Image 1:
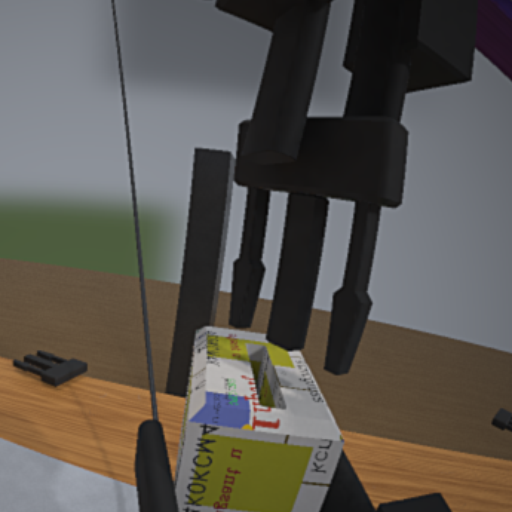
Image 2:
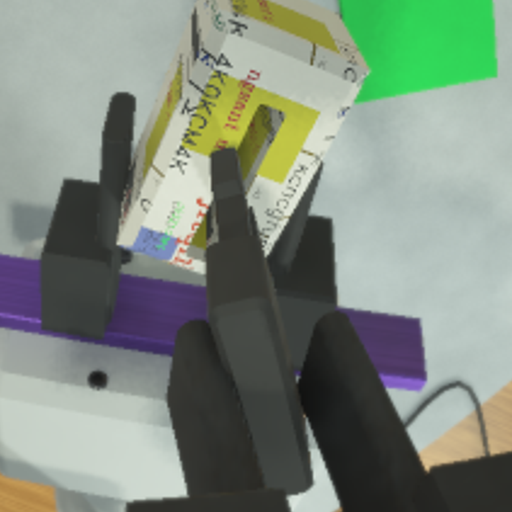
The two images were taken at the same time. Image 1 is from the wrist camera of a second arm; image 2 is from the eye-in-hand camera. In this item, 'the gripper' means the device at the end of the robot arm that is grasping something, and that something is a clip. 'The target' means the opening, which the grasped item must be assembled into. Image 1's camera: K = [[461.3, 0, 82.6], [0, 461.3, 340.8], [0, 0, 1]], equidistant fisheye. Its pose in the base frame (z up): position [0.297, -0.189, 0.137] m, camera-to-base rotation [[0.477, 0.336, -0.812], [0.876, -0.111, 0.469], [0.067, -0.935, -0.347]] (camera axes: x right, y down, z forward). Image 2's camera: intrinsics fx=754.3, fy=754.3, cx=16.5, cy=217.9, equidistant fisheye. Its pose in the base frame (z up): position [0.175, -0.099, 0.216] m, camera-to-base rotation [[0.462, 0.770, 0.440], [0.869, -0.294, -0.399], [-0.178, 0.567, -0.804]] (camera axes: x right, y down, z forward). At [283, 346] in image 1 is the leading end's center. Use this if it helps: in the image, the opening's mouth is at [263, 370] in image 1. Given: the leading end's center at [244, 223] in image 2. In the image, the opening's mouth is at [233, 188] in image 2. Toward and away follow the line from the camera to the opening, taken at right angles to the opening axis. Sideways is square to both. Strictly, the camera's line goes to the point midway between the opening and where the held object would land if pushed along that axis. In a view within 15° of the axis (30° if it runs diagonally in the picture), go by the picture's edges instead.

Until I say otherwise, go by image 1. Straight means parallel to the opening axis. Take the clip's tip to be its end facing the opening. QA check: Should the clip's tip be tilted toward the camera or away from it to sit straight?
The tip should be tilted 2° away from the camera.
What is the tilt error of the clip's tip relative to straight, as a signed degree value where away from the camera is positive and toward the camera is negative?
-2°
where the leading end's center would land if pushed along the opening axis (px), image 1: [277, 376]
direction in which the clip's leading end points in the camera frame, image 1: [-0.08, 0.95, 0.32]
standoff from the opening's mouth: 6.5 mm
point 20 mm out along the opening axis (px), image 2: [238, 257]
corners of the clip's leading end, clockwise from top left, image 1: [227, 324], [241, 323], [349, 373], [336, 375]
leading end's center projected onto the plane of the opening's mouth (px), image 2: [242, 203]
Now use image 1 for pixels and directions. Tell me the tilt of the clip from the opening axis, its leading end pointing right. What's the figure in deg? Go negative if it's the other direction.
-1
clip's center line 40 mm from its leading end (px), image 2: [266, 395]
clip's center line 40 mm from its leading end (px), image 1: [314, 140]
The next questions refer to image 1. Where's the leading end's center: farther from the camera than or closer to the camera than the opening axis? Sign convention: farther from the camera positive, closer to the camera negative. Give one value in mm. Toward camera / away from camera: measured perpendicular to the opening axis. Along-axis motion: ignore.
-1.5
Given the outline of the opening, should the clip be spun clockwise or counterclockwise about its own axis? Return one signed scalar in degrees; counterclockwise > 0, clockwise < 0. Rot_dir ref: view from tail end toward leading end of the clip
-39
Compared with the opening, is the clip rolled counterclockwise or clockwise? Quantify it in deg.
counterclockwise, 39°
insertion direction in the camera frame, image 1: [-0.05, 0.94, 0.34]
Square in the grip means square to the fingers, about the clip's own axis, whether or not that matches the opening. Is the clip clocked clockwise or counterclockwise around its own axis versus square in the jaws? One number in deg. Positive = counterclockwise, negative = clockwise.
22
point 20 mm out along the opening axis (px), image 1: [280, 274]
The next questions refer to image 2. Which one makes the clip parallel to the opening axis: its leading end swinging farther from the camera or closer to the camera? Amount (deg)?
closer, 1°
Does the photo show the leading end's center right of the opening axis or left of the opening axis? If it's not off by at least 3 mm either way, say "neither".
neither
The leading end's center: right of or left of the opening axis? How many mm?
right, 1.4 mm
